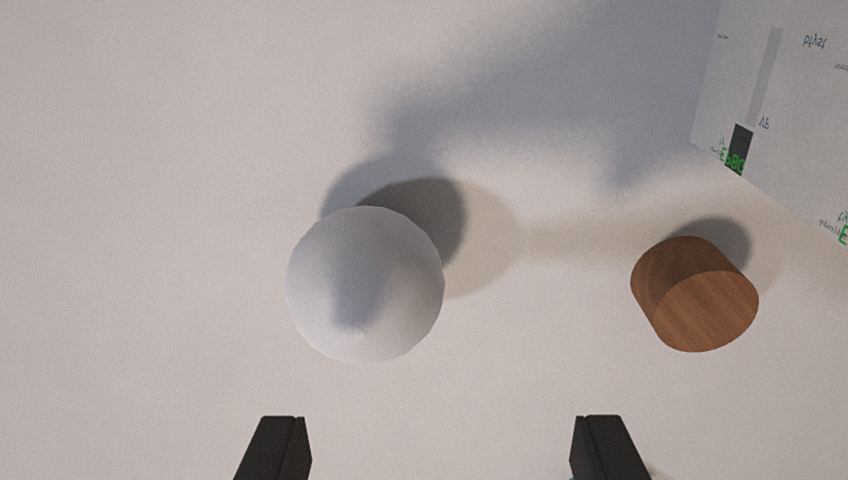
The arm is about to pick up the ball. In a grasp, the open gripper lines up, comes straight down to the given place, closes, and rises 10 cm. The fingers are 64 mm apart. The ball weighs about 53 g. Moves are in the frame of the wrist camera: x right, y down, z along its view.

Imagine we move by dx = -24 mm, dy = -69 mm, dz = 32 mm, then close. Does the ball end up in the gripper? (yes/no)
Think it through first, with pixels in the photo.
Open fingertips: [254, 174] and [461, 171]
Their height above the table: 31 mm
Way in: clear.
Between the pads: nothing. They close 8 mm to the side of it.
Answer: no
